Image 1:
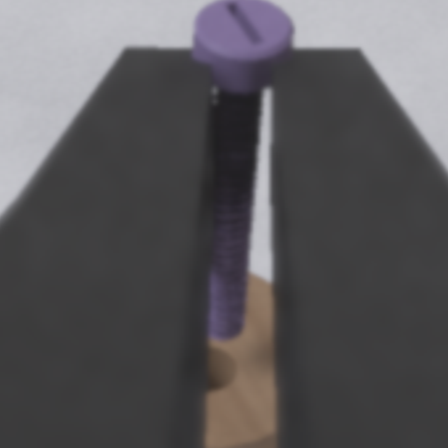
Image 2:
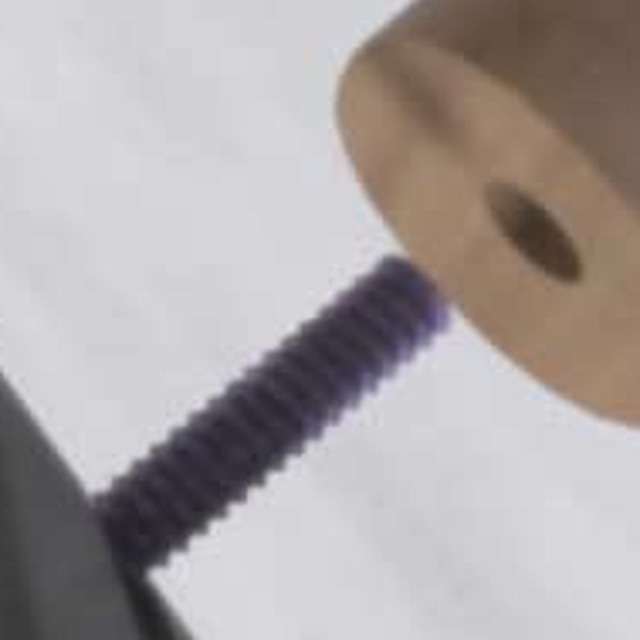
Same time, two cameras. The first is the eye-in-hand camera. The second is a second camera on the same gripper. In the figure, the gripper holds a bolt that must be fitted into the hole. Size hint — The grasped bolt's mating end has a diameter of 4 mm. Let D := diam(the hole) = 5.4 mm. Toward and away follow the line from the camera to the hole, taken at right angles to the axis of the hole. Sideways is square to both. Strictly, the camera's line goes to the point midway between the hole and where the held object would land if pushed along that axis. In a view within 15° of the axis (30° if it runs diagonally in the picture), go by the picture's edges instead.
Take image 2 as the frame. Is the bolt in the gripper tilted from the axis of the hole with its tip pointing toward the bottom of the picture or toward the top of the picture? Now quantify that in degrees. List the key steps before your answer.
Tip at (419, 290)
10 mm back along its center line: (232, 445)
If it were straight, that would be at (237, 455)
The difference has a component of 11.2 px toward the top of the picture
At about 26.91 px/mm, that's 11.2 / 26.91 = 0.4 mm
Its tail end leans asin(0.4 / 10) = 2° that way, so its tip points toward the bottom of the picture
Answer: down, 2 deg
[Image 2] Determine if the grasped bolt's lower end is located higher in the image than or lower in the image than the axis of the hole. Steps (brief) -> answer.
Tip at (419, 290), hole at (532, 231)
Gap along the axis ≈ 5.4 mm
Pushed straight in, it lands at (513, 205)
Its miss has a component of 32.0 px toward the top of the picture
Scale that way ≈ 25.62 px/mm
Offset = 32.0 / 25.62 = 1.2 mm
Answer: higher
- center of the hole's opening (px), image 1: (206, 369)
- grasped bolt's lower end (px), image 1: (222, 325)
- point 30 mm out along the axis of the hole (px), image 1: (203, 103)
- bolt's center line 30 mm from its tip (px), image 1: (242, 54)
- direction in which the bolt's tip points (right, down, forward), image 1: [-0.03, 0.77, 0.63]
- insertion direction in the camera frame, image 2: [0.76, -0.58, 0.31]
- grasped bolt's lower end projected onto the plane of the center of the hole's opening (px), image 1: (222, 369)
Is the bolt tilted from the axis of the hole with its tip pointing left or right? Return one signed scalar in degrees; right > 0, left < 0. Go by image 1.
-3
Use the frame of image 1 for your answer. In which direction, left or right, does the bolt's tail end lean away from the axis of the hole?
right
